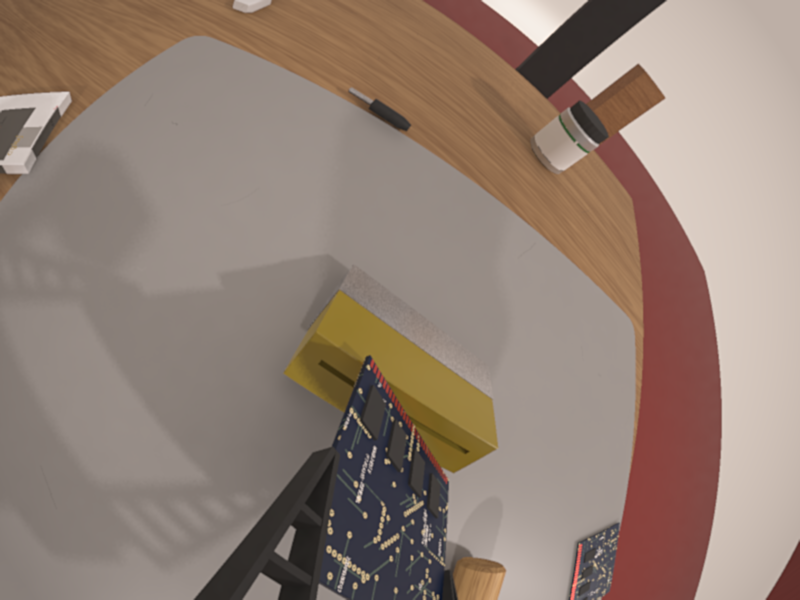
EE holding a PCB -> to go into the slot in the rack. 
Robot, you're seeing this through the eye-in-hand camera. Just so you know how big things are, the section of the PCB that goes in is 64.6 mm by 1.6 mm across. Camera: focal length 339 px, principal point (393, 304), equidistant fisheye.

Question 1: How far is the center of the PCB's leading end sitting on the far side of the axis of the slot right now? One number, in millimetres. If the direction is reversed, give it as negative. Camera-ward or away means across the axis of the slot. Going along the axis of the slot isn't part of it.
+4
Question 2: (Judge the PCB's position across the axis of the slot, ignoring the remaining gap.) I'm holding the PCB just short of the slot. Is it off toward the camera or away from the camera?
It's off away from the camera.
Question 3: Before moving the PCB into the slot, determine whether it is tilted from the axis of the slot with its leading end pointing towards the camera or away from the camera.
Away
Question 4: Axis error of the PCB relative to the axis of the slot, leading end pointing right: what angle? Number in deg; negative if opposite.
+1.2
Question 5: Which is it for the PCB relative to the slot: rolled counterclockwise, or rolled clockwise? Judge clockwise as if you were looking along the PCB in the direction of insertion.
Clockwise
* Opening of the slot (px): (400, 414)
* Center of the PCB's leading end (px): (413, 428)
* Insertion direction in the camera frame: [0.12, -0.49, 0.86]
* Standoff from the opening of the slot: 3 mm
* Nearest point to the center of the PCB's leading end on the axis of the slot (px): (399, 419)
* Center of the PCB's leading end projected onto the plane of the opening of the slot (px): (414, 422)
